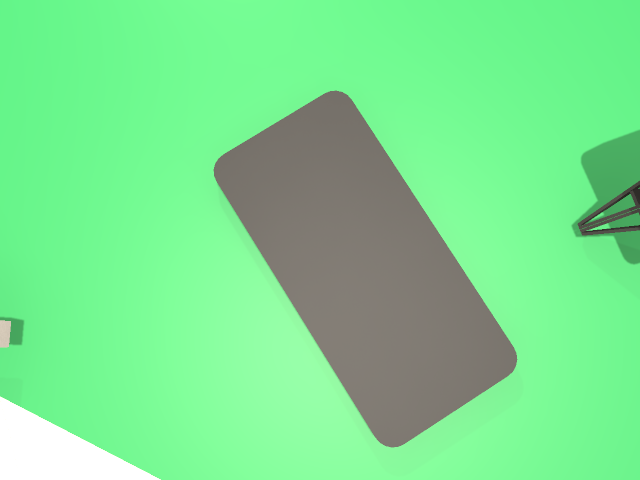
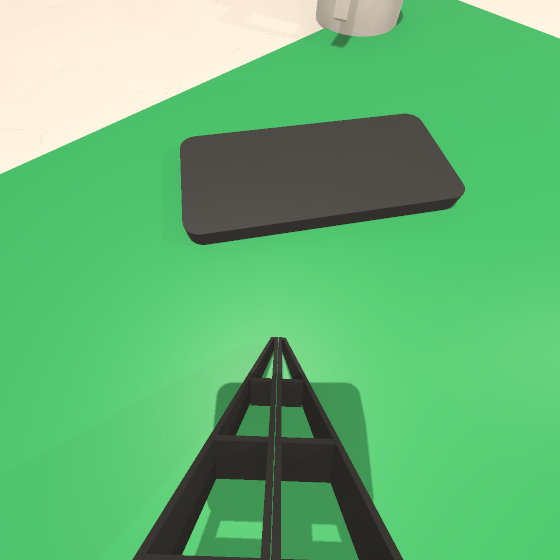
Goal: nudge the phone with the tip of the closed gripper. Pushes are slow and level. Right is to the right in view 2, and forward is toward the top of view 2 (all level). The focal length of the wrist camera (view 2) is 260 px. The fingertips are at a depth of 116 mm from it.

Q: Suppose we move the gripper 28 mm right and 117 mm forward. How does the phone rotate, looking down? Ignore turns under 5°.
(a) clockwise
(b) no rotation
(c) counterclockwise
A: b

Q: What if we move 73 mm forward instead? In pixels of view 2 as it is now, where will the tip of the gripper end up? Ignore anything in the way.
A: [278, 214]

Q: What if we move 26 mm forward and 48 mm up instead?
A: [279, 231]

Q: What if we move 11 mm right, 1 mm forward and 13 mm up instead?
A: [306, 333]
